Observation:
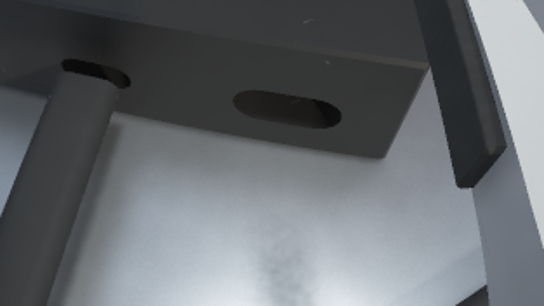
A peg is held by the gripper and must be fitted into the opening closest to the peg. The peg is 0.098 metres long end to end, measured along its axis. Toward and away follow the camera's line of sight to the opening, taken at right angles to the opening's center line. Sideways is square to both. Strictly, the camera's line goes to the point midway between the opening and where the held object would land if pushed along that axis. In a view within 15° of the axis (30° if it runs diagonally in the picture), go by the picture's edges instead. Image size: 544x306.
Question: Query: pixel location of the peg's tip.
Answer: (89,82)
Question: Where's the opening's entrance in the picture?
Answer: (95,73)
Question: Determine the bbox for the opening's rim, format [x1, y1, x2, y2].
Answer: [61, 58, 130, 88]
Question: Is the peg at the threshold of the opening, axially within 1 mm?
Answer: No
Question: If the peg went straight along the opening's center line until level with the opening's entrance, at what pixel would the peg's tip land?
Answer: (93,72)
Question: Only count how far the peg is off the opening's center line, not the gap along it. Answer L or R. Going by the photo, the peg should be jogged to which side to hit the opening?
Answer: R
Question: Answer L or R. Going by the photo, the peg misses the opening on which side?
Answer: L
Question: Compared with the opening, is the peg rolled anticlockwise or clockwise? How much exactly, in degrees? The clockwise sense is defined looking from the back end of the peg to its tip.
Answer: 0°
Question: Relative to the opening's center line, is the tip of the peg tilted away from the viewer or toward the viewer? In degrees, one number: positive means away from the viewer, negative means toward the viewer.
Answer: 0
